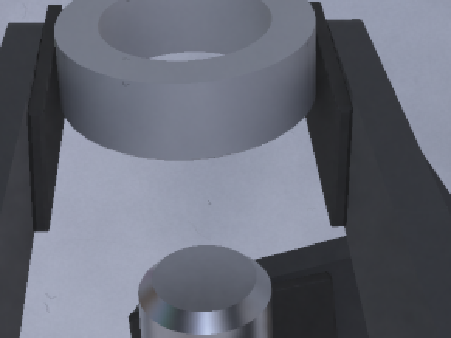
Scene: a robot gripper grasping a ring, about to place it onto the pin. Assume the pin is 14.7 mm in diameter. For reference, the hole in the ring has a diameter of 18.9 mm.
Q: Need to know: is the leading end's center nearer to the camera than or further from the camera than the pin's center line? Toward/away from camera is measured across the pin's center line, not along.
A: further
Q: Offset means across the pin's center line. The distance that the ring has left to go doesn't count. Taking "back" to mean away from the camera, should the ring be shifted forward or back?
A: forward
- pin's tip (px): [204, 277]
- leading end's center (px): [188, 91]
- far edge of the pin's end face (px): [202, 244]
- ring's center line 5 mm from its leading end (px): [186, 51]
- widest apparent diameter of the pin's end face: 104 px
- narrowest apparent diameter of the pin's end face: 67 px
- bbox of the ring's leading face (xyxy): [61, 34, 315, 162]
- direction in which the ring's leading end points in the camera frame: [0.04, 0.93, 0.36]
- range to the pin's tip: 13.8 cm
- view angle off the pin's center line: 52°
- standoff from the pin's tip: 18.1 mm
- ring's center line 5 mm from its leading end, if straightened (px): [186, 51]
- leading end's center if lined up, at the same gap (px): [197, 133]
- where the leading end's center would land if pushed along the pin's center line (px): [195, 229]
